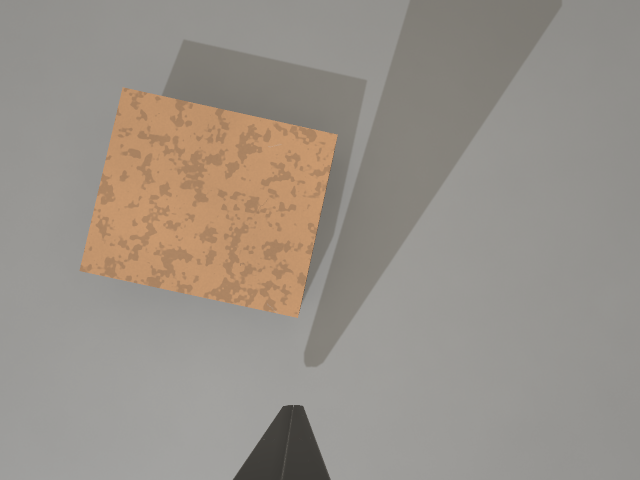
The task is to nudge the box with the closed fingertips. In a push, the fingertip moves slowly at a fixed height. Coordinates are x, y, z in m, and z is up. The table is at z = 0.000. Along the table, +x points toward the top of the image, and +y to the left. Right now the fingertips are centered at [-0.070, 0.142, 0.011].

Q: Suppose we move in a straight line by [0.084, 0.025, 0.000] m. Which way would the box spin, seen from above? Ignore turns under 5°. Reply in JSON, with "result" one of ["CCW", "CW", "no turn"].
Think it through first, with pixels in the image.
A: The push goes from [293, 409] to [231, 200].
In the image, it goes mostly up.
The center of mass is at [219, 206].
The push's line passes right of the center of mass.
Pushing up, right of the center of mass, turns it counterclockwise.
Answer: {"result": "CCW"}
